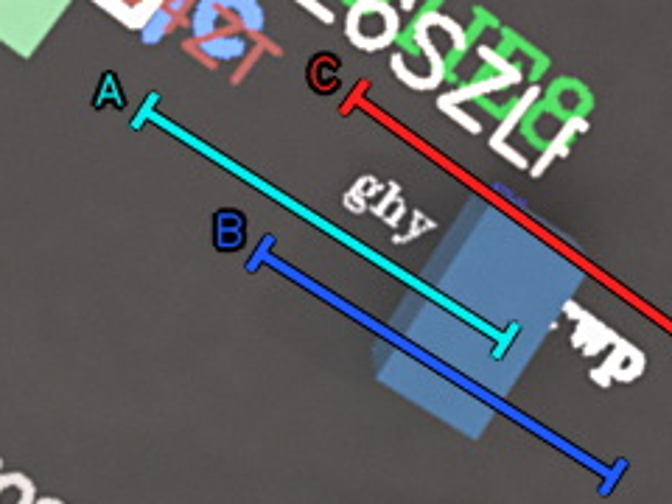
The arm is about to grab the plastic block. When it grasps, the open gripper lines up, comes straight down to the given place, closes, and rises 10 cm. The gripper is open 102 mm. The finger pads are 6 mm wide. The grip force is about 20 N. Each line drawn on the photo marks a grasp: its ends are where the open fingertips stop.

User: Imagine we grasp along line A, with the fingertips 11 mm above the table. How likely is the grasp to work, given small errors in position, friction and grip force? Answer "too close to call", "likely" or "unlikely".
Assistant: unlikely
